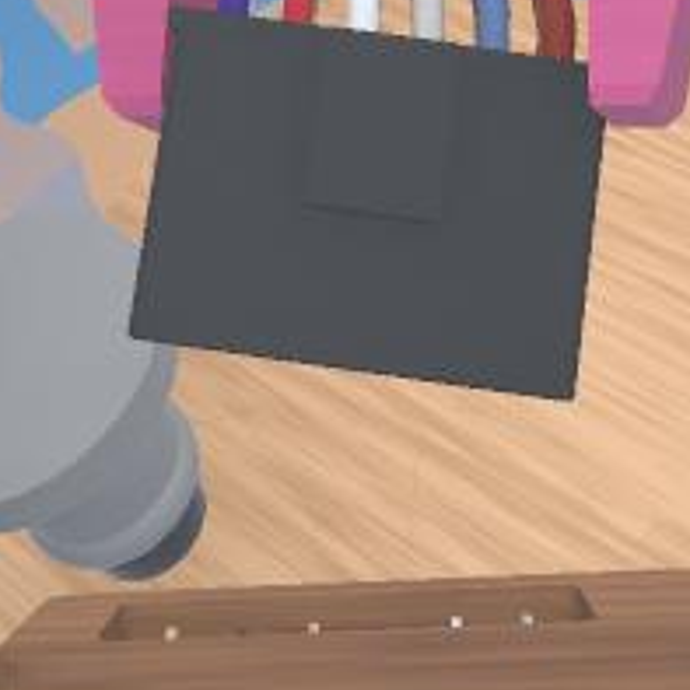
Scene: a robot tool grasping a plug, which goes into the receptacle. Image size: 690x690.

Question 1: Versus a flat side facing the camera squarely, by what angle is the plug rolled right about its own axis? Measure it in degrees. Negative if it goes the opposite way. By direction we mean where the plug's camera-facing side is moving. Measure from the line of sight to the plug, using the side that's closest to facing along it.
-1
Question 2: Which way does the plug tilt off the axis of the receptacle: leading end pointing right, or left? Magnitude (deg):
left, 10 degrees
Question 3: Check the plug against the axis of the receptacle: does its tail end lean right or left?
right
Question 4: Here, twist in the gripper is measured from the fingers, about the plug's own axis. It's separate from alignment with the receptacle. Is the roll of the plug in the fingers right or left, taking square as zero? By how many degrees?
right, 19 degrees
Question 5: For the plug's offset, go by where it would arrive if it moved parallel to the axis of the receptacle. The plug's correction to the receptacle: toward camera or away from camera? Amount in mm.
Toward camera, 7.7 mm.
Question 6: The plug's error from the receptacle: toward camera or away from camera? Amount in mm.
Away from camera, 7.7 mm.
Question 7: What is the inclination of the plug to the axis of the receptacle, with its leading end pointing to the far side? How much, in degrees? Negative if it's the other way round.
0
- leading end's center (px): x=350, y=365
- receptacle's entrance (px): x=348, y=611
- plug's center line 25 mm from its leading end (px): x=388, y=89
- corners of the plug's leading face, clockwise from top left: x=123, y=338, x=147, y=330, x=559, y=390, x=576, y=403
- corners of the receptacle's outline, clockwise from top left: x=122, y=602, x=576, y=584, x=600, y=620, x=93, y=641
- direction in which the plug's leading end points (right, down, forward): [-0.14, 0.97, -0.19]
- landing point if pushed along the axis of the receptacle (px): x=359, y=592
